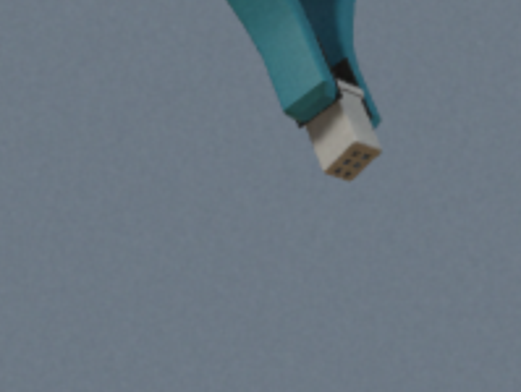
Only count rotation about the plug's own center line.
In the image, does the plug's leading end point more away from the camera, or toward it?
Toward
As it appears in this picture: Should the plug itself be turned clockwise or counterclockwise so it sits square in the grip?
Clockwise
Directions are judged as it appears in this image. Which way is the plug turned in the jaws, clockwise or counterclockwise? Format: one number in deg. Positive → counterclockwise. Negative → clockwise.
12
